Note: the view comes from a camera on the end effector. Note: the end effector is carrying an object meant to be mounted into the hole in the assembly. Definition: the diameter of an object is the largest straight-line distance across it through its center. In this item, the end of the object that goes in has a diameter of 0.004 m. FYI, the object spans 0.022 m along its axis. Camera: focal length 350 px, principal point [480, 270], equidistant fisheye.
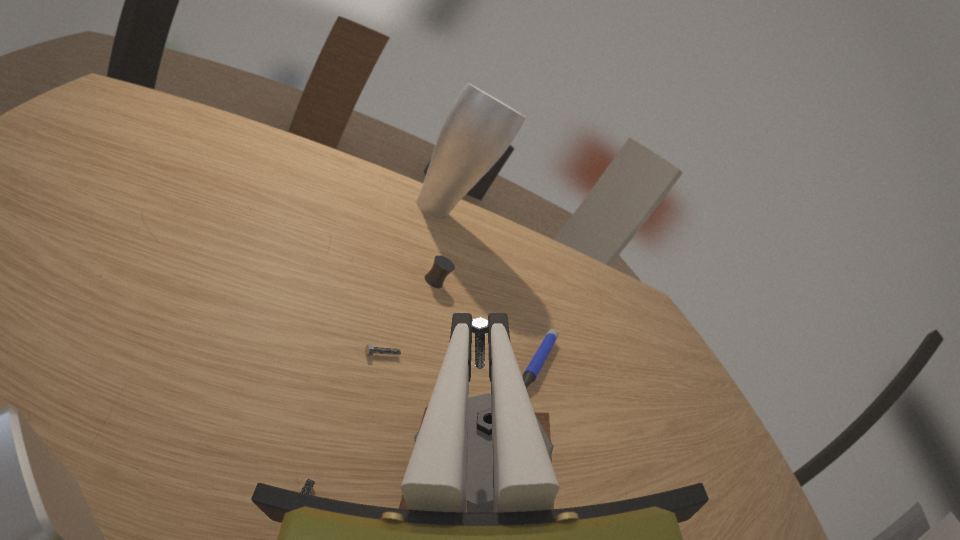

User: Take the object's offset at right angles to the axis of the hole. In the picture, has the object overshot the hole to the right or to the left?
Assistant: It has overshot to the left.
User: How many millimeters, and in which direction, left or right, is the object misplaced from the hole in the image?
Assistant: 4.7 mm, left
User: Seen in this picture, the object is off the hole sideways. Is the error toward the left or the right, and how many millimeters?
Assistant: Toward the left, 4.7 mm
